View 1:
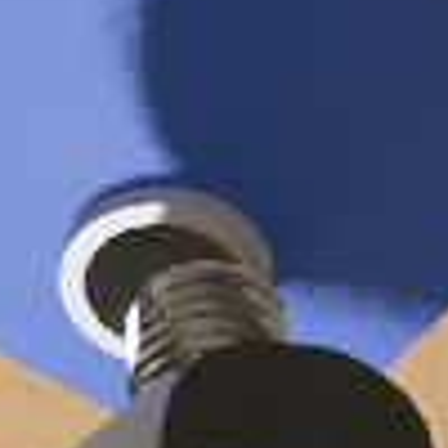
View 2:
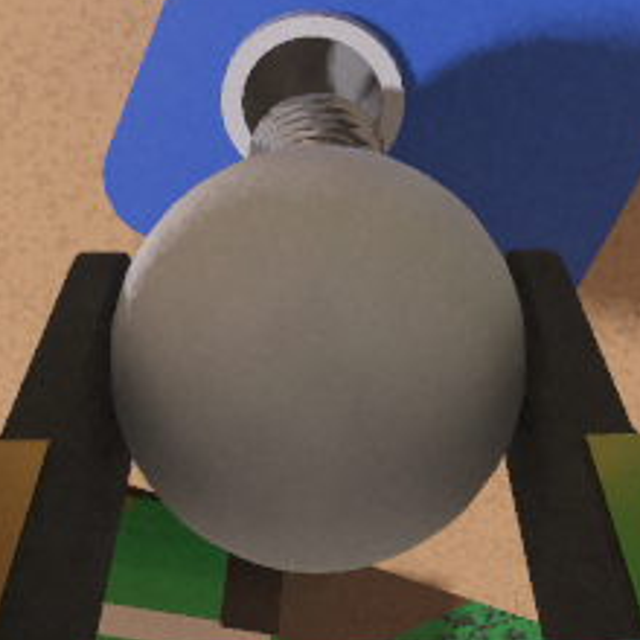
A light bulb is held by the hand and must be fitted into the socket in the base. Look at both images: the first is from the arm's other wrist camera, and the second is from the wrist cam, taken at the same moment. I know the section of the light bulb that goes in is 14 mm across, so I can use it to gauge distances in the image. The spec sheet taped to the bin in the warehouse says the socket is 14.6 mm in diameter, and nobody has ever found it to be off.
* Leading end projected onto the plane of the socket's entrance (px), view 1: x=209, y=294
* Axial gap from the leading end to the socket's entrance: 3.0 mm
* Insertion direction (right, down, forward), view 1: [0.11, -0.74, 0.66]
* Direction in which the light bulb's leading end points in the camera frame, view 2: [-0.03, -0.44, 0.90]
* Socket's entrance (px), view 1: x=164, y=289
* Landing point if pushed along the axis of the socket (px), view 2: x=317, y=140
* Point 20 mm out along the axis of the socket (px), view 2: x=307, y=183
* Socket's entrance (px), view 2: x=312, y=104
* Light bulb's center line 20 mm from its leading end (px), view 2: x=318, y=261
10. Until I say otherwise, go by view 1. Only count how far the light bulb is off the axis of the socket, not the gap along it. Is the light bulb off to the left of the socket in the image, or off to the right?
It's off to the right.
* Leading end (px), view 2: x=317, y=151
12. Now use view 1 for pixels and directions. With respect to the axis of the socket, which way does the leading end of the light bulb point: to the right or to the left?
Left
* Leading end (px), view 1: x=207, y=317
